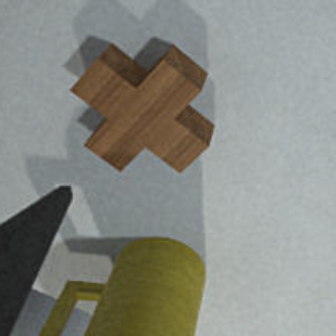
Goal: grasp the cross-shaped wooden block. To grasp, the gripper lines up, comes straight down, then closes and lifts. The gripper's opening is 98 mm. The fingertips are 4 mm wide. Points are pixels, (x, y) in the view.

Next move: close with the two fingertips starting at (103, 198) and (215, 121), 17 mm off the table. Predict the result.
It's held firmly, and lifts cleanly.
